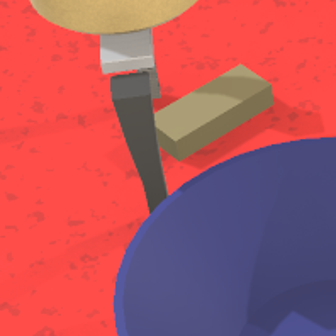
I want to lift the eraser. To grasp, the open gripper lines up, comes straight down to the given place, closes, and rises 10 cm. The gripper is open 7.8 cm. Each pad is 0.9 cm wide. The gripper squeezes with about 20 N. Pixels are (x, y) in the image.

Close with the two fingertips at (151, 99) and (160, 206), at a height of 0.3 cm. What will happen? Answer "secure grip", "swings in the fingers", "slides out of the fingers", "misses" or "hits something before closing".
slides out of the fingers
